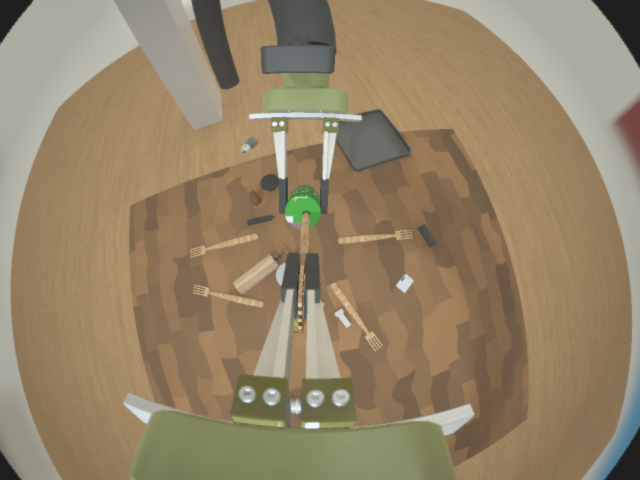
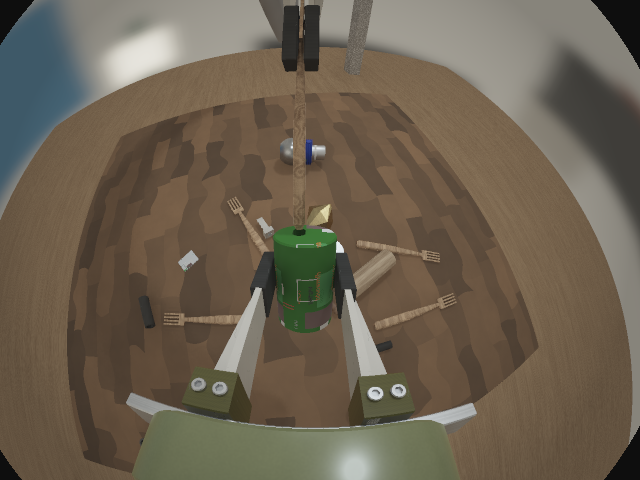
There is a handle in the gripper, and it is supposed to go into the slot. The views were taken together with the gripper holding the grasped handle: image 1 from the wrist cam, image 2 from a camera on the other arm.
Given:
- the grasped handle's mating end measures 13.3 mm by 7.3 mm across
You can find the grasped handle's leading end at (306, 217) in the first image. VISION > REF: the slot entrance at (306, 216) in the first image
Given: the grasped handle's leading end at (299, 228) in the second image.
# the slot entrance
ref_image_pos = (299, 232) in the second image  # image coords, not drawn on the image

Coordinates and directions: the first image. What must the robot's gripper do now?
It's lined up and straight, so guide it straight in.
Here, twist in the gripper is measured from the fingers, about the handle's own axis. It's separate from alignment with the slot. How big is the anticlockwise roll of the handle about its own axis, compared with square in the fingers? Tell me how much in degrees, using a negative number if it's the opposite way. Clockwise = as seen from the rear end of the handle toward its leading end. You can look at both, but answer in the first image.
0.0
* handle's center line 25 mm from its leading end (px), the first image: (305, 225)
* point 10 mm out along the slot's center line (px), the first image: (305, 219)
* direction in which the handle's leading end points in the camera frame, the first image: [-0.01, -0.44, 0.90]
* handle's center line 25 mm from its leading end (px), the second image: (299, 189)
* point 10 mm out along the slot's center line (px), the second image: (299, 217)
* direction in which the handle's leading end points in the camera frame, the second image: [-0.02, 0.92, 0.39]
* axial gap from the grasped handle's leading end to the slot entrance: 0.003 m
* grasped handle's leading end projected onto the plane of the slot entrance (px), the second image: (299, 232)
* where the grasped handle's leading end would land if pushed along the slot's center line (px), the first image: (306, 216)
